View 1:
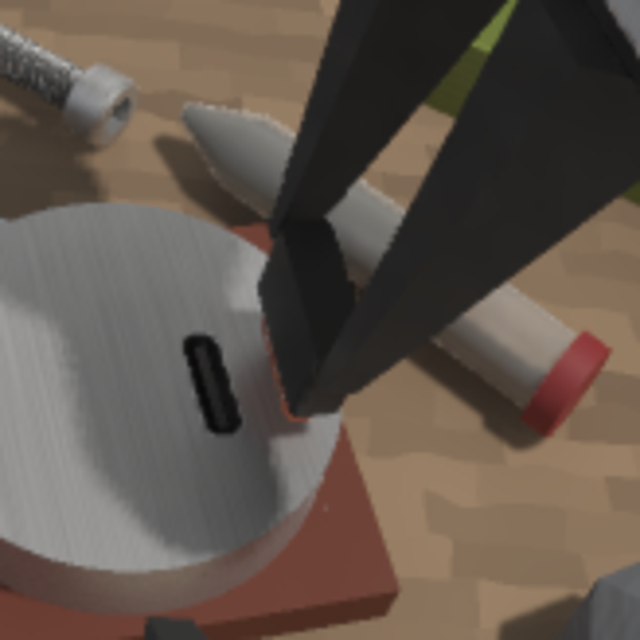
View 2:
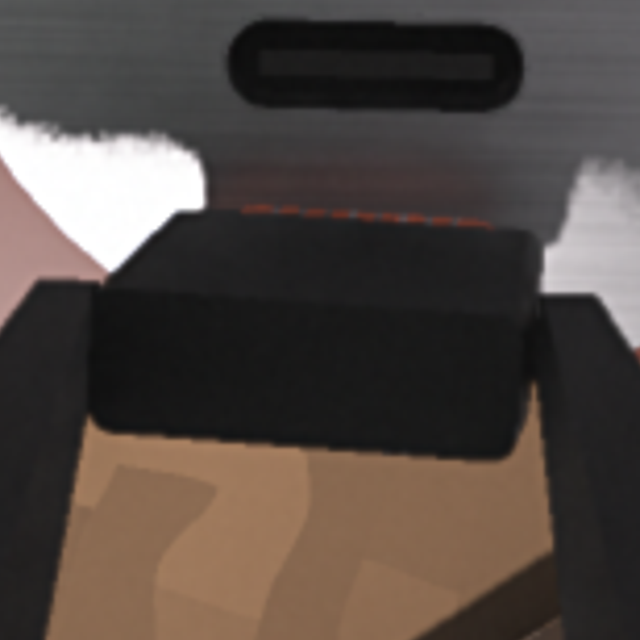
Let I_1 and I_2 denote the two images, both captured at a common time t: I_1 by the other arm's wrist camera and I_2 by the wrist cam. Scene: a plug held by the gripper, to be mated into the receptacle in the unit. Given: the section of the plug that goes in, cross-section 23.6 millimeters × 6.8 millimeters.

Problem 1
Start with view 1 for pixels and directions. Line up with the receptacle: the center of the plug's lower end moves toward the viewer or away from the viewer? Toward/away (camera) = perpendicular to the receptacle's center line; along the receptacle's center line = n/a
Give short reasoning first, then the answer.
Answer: Leading end at (287, 366), receptacle at (211, 383)
Gap along the axis ≈ 3.0 mm
Pushed straight in, it lands at (285, 376)
Its miss has a component of 26.7 px away from the viewer
Scale that way ≈ 4.2 px/mm
Offset = 26.7 / 4.2 = 6.4 mm
So: Toward

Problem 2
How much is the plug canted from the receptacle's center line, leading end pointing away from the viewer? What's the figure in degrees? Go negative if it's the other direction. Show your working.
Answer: Leading end at (287, 366)
30 mm back along its center line: (325, 289)
If it were straight, that would be at (317, 267)
The difference has a component of 17.3 px toward the viewer
At about 4.34 px/mm, that's 17.3 / 4.34 = 4.0 mm
Its rear end leans asin(4.0 / 30) = 8° that way, so its leading end points away from the viewer
So: 8

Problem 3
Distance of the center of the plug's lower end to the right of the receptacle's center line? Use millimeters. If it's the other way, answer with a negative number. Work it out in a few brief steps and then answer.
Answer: Leading end at (287, 366), receptacle at (211, 383)
Gap along the axis ≈ 3.0 mm
Pushed straight in, it lands at (285, 376)
Its miss has a component of 68.8 px to the right
Scale that way ≈ 5.19 px/mm
Offset = 68.8 / 5.19 = 13.3 mm
So: 13.3

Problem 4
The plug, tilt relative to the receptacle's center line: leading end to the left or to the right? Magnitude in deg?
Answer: 4° left
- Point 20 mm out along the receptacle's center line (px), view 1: (226, 320)
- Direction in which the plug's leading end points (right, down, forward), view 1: [-0.04, 0.39, 0.92]
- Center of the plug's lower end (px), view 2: (366, 253)
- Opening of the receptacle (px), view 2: (376, 66)
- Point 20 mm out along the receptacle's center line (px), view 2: (382, 112)
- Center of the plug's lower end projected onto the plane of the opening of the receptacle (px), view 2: (365, 243)
